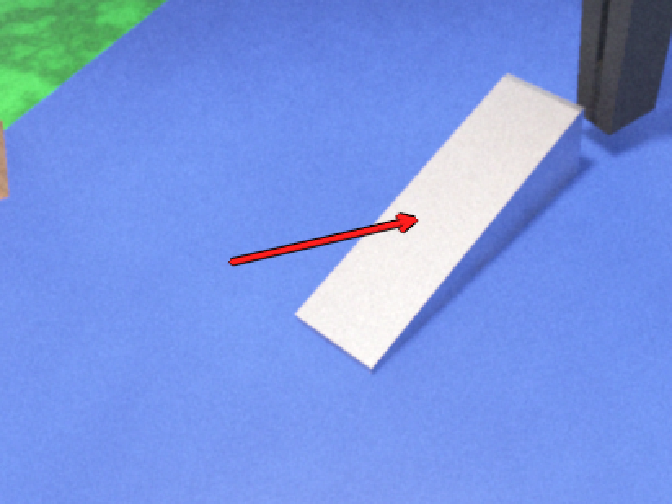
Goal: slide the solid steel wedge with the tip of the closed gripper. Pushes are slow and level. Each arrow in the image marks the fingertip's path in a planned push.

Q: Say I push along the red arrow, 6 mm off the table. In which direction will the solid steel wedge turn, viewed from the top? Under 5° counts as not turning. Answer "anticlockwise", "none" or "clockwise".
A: anticlockwise
